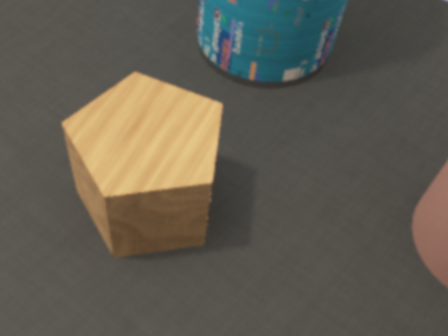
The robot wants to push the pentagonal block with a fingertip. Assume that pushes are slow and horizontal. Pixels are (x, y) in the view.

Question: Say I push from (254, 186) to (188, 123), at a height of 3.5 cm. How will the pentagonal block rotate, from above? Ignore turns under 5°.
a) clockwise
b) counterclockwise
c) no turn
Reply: b
